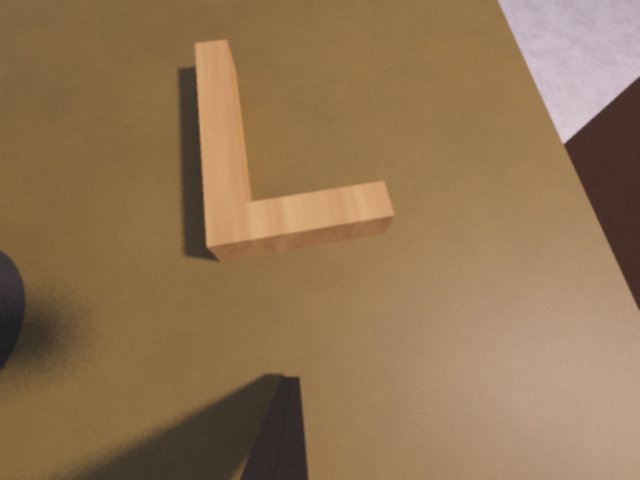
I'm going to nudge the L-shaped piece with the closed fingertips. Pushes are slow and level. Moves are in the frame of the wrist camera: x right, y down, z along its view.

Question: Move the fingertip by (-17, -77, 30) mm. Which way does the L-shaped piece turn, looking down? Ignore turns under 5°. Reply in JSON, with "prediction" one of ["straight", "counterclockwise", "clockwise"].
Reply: {"prediction": "straight"}
